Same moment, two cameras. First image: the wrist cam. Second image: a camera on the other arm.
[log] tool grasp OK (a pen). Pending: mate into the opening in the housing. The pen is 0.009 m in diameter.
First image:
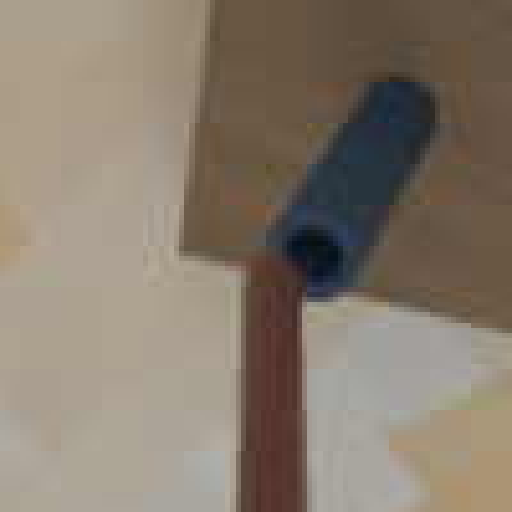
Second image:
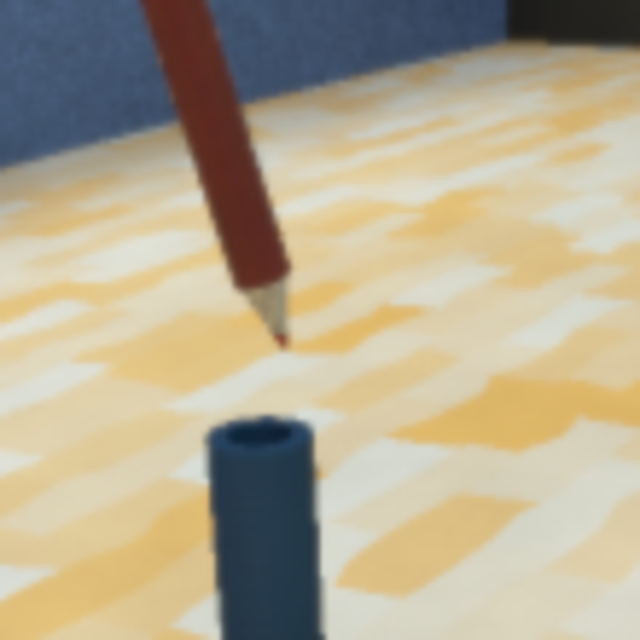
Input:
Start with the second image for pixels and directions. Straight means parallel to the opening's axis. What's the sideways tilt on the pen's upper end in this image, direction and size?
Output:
Left, 13.7°
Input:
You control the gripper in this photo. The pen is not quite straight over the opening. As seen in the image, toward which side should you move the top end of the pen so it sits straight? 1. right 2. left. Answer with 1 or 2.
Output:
1
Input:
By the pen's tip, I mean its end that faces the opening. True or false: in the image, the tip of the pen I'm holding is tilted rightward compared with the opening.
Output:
True
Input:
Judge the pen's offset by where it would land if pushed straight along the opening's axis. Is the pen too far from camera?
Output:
No
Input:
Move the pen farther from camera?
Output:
Yes
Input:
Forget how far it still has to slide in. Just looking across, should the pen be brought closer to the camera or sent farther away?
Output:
farther away
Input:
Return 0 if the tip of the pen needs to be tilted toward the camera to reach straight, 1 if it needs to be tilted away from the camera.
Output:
0
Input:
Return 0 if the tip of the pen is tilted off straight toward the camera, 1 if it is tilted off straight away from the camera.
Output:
1
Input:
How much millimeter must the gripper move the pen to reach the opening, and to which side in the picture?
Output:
4.8 mm to the left
